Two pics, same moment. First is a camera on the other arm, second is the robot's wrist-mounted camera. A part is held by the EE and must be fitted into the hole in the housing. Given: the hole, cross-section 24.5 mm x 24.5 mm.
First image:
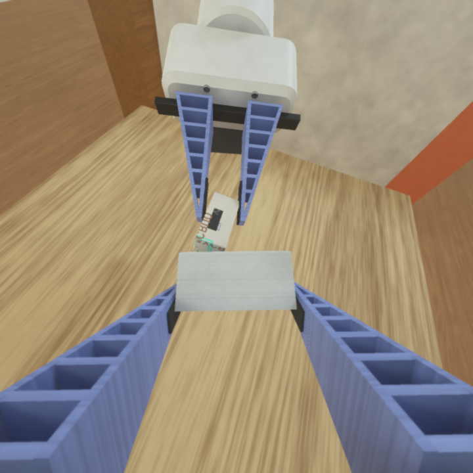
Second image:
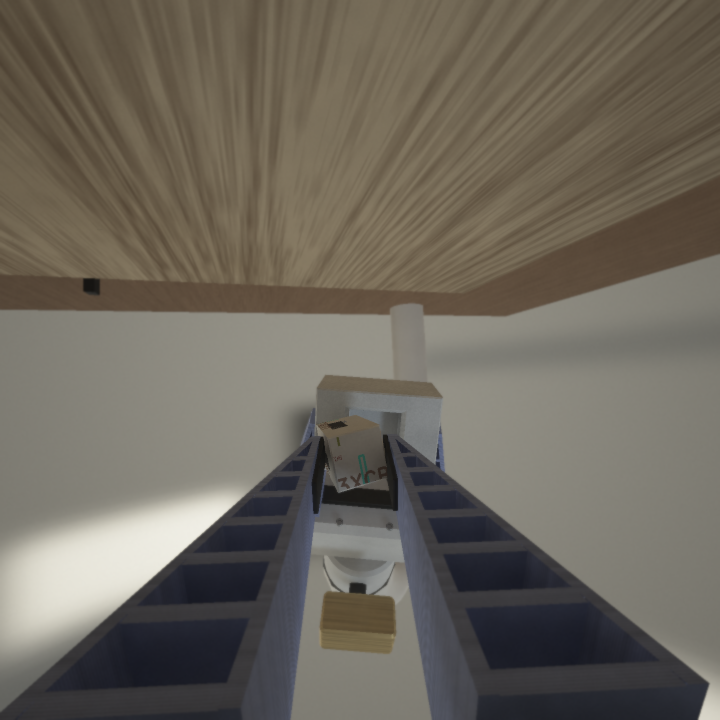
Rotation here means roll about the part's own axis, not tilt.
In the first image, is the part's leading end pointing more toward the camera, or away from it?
Toward

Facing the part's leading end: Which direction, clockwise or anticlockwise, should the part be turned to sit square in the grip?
Anticlockwise
